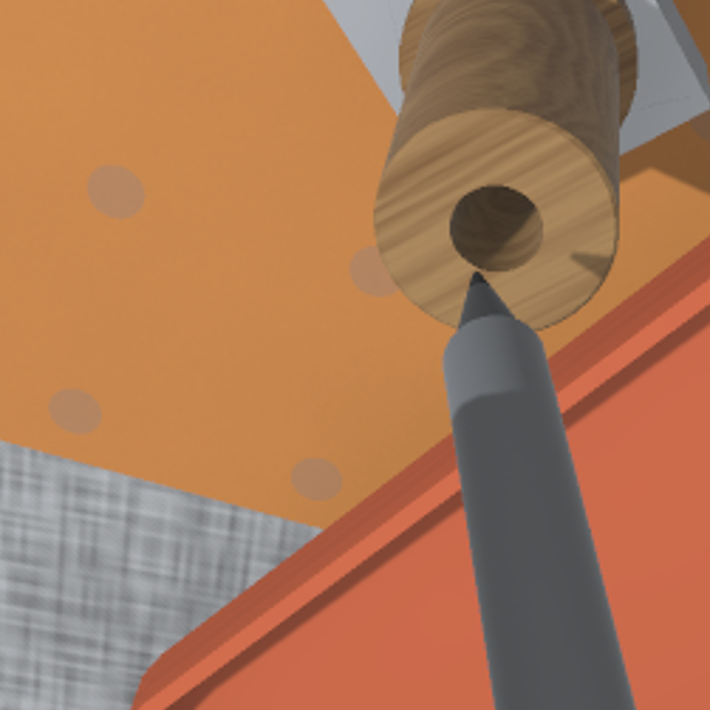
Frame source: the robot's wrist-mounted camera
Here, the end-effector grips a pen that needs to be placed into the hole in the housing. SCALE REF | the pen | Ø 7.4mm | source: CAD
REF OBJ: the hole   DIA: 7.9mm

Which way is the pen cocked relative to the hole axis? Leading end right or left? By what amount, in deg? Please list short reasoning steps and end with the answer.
Leading end at [476, 276]
30 mm back along its center line: [520, 491]
If it were straight, that would be at [445, 487]
The difference has a component of 75.2 px right
At about 15.75 px/mm, that's 75.2 / 15.75 = 4.8 mm
Its rear end leans asin(4.8 / 30) = 9° that way, so its leading end points left
So: 9° left
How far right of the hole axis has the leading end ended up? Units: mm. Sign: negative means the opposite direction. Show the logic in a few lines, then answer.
Leading end at [476, 276], hole at [496, 229]
Gap along the axis ≈ 10.7 mm
Pushed straight in, it lands at [485, 218]
Its miss has a component of 12.5 px left
Scale that way ≈ 11.98 px/mm
Offset = 12.5 / 11.98 = 1.0 mm
So: -1.0
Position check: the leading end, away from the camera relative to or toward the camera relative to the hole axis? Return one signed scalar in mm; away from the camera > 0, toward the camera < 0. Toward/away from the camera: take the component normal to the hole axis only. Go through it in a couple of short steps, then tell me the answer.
Leading end at [476, 276], hole at [496, 229]
Gap along the axis ≈ 10.7 mm
Pushed straight in, it lands at [485, 218]
Its miss has a component of 8.9 px toward the camera
Scale that way ≈ 11.0 px/mm
Offset = 8.9 / 11.0 = 0.8 mm
So: -0.8
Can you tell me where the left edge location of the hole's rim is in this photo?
[449, 222]
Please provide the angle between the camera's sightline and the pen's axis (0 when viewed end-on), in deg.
27
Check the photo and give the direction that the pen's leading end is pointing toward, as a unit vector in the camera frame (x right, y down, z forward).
[-0.14, -0.58, 0.80]
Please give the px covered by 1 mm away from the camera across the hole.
11.0
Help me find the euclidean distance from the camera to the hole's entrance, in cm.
14.1 cm
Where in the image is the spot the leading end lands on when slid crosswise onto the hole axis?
[488, 287]
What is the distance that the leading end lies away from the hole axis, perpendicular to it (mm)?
1.3
